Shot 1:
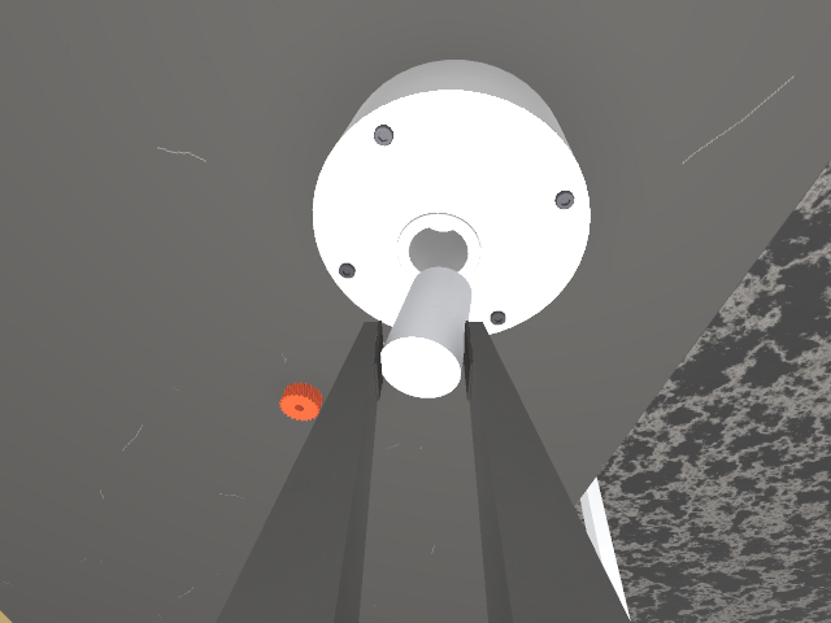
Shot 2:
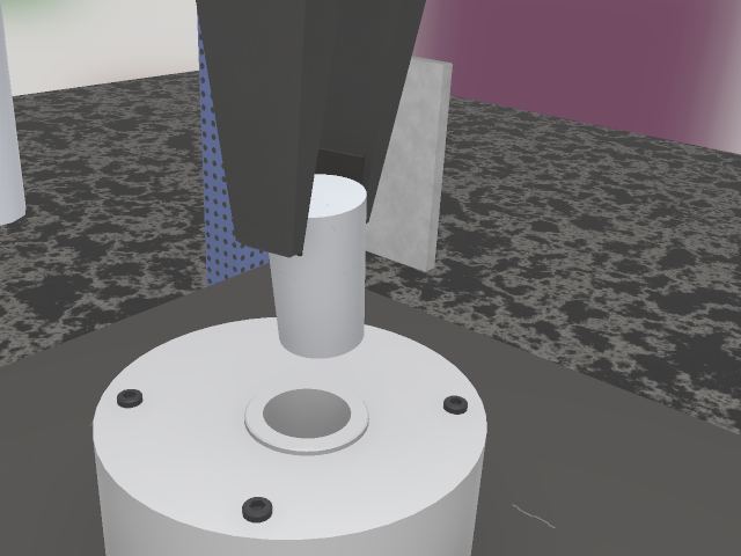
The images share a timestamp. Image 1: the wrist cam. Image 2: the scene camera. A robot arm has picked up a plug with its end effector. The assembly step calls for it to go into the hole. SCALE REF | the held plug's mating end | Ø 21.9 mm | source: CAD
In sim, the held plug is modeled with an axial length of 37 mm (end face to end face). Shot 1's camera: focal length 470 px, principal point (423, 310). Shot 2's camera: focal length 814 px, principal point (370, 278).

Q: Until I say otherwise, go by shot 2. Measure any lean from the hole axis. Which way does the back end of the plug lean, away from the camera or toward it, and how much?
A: Toward the camera, 6 degrees.

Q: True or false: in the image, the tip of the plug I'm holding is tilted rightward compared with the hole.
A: True

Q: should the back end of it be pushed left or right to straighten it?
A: right

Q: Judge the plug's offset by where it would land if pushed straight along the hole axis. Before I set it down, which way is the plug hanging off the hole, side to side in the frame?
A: Right

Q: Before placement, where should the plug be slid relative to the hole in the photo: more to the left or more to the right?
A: It should be slid more to the left.

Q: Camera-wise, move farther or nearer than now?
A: Nearer
